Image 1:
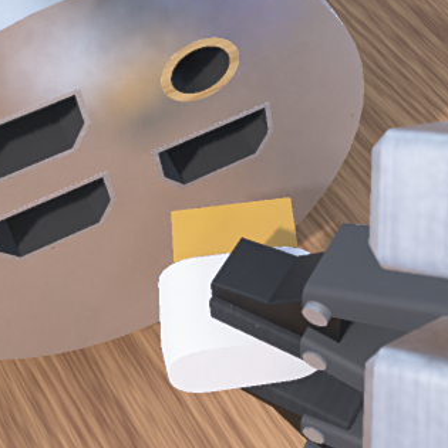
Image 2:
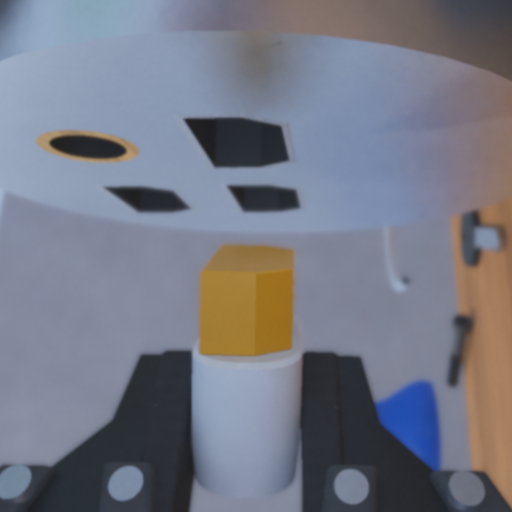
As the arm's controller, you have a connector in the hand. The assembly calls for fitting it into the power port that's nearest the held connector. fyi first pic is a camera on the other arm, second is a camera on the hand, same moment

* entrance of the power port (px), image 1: (216, 149)
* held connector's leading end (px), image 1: (232, 223)
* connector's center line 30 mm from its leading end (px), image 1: (246, 353)
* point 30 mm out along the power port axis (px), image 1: (277, 254)
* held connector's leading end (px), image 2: (253, 256)
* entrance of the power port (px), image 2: (243, 145)
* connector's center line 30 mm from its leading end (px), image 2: (249, 433)
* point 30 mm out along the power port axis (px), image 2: (237, 331)
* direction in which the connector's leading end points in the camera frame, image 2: [0.02, -1.00, -0.08]
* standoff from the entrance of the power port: 17.9 mm
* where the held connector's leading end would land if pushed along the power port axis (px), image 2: (255, 153)
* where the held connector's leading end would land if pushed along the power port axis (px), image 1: (198, 162)
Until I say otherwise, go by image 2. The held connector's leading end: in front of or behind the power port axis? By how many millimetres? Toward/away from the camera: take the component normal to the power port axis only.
behind, 4.1 mm
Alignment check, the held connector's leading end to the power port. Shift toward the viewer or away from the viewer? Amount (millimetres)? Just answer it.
toward, 4.1 mm
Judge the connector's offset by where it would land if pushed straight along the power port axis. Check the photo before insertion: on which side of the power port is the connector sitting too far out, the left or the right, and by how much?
The right, 2.2 mm
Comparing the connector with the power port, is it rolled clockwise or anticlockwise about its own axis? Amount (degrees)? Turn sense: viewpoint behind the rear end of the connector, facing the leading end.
clockwise, 4 degrees
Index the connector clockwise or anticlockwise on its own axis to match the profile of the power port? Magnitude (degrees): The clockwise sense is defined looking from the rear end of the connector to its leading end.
anticlockwise, 4 degrees
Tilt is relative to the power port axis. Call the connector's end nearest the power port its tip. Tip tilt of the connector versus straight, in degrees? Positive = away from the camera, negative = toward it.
-20°
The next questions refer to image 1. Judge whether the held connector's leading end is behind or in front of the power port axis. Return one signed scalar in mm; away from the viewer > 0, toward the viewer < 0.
+0.7
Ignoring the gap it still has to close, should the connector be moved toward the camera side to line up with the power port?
Yes
